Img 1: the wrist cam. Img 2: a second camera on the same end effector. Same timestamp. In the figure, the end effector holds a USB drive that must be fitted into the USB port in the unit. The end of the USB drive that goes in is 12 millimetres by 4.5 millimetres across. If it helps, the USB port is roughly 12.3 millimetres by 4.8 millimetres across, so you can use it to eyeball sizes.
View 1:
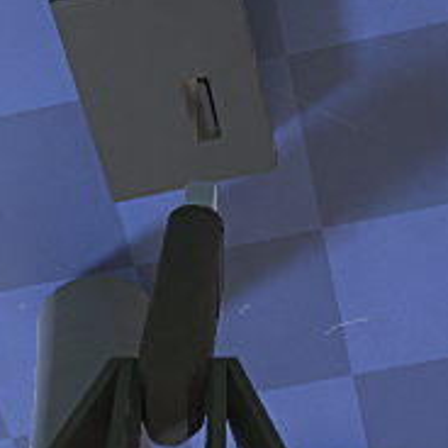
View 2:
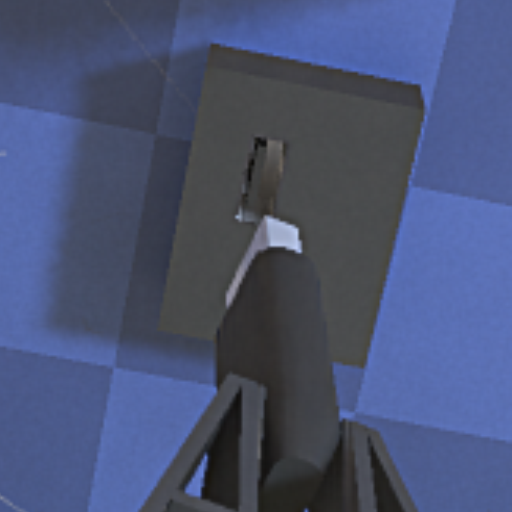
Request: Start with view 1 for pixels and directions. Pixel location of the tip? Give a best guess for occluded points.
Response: [202, 214]
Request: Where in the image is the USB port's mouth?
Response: [201, 110]
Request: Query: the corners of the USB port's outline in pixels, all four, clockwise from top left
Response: [180, 82], [207, 76], [223, 137], [196, 143]
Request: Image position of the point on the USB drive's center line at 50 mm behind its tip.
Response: [169, 402]
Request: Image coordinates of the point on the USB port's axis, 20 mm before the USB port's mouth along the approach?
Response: [203, 168]
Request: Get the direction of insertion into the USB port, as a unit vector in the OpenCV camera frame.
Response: [-0.03, -0.62, 0.79]
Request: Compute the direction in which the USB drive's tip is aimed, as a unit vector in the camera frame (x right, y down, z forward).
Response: [0.07, -0.56, 0.83]
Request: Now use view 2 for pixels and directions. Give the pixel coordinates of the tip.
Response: [261, 261]
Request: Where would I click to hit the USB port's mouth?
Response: [262, 181]
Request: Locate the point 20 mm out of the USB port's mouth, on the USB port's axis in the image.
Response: [259, 229]
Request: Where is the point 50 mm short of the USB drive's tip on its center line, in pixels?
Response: [282, 486]
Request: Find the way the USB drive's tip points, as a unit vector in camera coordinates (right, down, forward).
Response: [-0.08, -0.51, 0.86]
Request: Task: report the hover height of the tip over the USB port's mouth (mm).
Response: 33.1 mm
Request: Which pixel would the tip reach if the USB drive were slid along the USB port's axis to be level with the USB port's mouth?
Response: [266, 179]
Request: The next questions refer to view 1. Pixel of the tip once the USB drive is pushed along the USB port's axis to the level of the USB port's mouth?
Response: [199, 113]
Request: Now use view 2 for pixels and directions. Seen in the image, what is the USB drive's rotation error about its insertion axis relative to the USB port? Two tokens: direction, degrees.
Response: clockwise 13
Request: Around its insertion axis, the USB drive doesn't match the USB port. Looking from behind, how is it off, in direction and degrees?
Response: Clockwise by 13°
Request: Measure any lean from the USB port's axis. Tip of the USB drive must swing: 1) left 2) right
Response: 2
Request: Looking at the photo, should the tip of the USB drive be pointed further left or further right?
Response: It should be pointed further right.
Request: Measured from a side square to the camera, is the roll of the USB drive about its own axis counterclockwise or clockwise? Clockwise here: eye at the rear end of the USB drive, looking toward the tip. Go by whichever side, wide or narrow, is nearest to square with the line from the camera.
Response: Clockwise
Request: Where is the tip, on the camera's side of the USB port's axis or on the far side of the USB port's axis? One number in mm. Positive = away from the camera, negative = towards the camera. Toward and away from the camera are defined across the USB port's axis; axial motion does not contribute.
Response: -0.4
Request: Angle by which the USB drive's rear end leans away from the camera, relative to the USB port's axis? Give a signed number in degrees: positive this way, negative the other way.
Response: +6
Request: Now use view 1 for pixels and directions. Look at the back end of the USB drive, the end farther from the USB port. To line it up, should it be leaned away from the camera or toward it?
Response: Away
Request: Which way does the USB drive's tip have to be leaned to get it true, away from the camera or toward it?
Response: Toward
